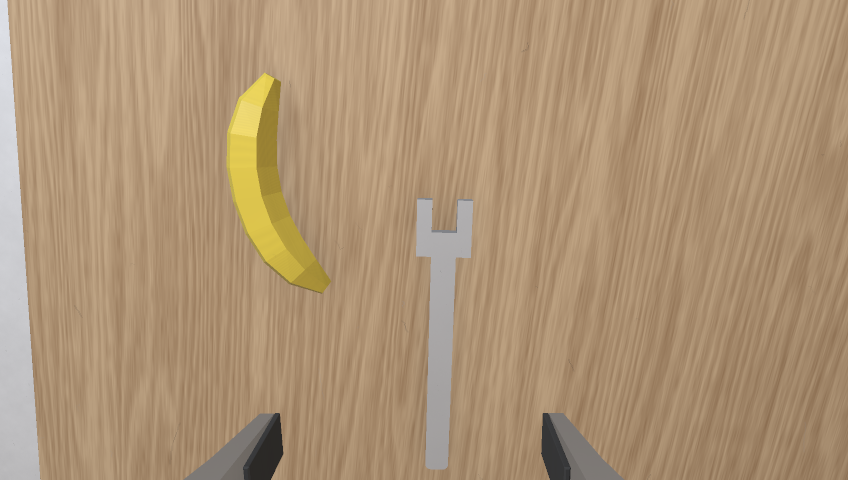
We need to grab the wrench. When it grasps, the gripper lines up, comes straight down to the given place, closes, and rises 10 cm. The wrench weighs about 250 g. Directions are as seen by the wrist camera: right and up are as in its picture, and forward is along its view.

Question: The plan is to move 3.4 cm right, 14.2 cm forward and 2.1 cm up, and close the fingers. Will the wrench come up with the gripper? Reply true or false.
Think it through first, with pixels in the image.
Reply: Open fingertips: [397, 313] and [539, 312]
Their height above the table: 0.6 cm
Way in: clear.
The fingers overlap it by 0.3 cm from their tips.
Width at the pads: 1.6 cm
Once gripped, the pads press on it head-on.
Weight: about 250 g
Center of mass: [440, 327], 1.0 cm horizontally from the middle of where it's gripped
The pads can hold that.
Answer: true
